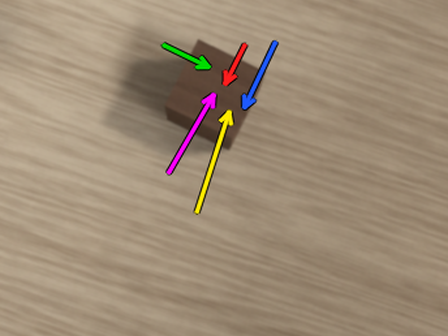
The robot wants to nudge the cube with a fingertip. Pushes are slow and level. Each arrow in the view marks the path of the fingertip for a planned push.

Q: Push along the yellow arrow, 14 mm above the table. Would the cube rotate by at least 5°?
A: Yes.
